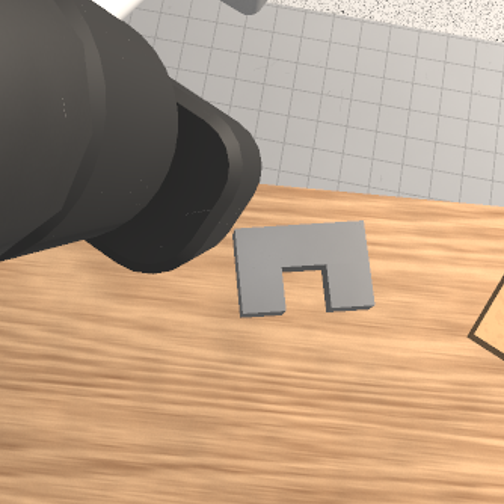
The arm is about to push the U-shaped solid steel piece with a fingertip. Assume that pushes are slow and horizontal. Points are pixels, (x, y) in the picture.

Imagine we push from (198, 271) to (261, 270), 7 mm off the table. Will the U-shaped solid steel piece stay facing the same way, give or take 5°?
Yes.
